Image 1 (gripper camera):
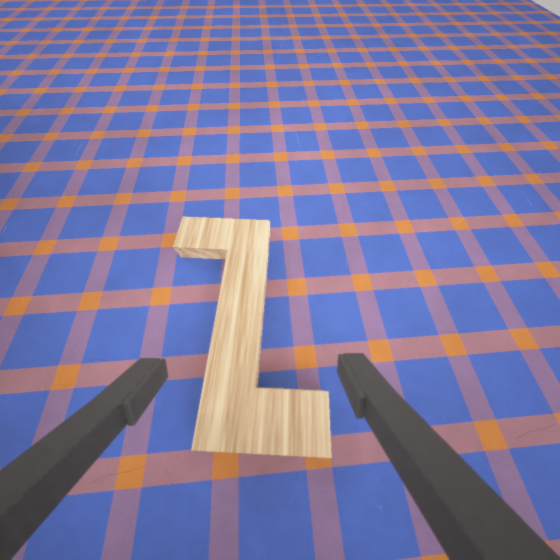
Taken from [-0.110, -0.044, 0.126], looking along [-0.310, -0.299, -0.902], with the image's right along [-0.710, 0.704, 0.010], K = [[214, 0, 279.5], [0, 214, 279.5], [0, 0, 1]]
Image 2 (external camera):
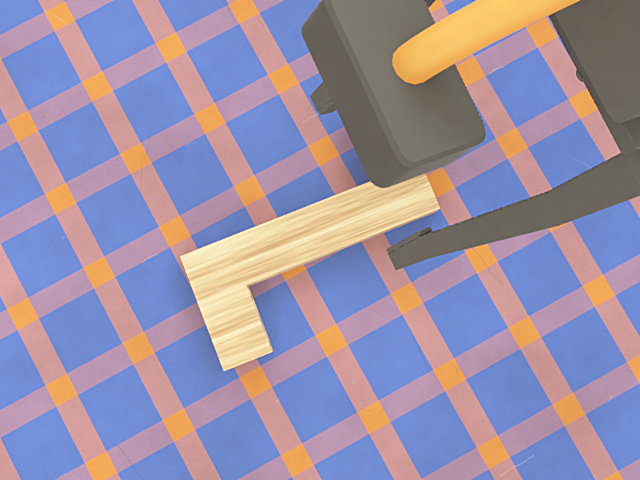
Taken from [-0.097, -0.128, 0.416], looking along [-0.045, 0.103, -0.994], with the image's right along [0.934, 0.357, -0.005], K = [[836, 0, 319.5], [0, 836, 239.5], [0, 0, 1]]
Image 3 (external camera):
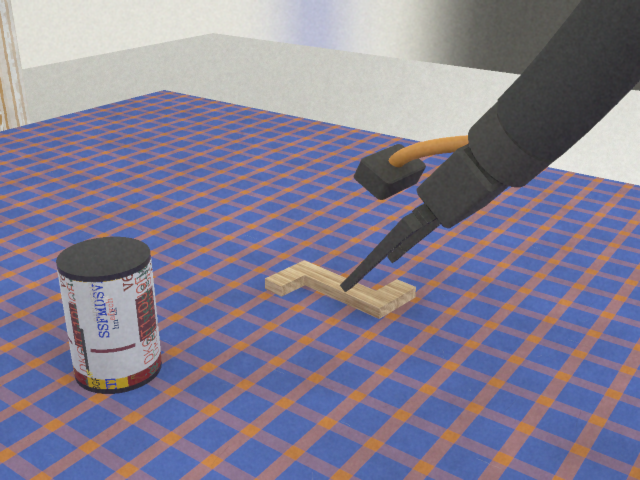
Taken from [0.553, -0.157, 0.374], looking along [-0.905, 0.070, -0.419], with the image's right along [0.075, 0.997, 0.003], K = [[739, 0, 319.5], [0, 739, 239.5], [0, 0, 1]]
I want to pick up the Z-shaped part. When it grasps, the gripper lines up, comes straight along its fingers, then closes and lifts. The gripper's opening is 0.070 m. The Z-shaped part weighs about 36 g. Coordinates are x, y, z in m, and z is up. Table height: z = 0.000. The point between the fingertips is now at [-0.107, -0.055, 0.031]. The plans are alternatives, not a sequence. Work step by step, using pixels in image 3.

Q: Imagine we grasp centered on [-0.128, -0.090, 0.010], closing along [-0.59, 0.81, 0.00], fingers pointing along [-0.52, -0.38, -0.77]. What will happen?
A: Open fingertips: [307, 292] and [357, 271]
Their height above the table: 0.010 m
Way in: clear.
The fingers overlap it by 0.007 m from their tips.
Width at the pads: 0.025 m
Once gripped, the pads press on it about 10° from head-on.
Weight: about 36 g
Center of mass: [339, 287]
The pads can hold that.
Answer: It's held firmly, and lifts cleanly.

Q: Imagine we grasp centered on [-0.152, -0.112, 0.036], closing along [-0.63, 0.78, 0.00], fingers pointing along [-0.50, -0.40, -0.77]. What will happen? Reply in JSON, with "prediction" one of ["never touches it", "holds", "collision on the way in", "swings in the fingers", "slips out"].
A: Open fingertips: [285, 260] and [334, 240]
Their height above the table: 0.036 m
Way in: clear.
Between the pads: nothing. They close 0.027 m short of it.
Answer: {"prediction": "never touches it"}

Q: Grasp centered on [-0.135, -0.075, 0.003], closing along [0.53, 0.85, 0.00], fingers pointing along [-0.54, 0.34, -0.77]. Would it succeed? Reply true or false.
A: Open fingertips: [317, 276] and [377, 291]
Their height above the table: 0.003 m
Way in: a finger hits the Z-shaped part at [303, 272].
Answer: false

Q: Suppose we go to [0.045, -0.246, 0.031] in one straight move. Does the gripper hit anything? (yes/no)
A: Path of the gripper's tip: [369, 272] to [161, 365]
Height above the table: 0.031 m to 0.031 m
Nothing is in the way.
Answer: no

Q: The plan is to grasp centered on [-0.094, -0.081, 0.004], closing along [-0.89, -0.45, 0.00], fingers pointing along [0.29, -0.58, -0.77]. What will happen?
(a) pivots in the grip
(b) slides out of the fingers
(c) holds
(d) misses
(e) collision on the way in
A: Open fingertips: [327, 288] and [364, 318]
Their height above the table: 0.004 m
Way in: a finger hits the Z-shaped part at [331, 275].
Answer: e

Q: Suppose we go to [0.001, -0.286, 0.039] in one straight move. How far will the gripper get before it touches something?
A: Path of the gripper's tip: [369, 272] to [118, 330]
Height above the table: 0.031 m to 0.039 m
After 0.182 m, a finger hits the can at [157, 328].
Answer: About 0.182 m
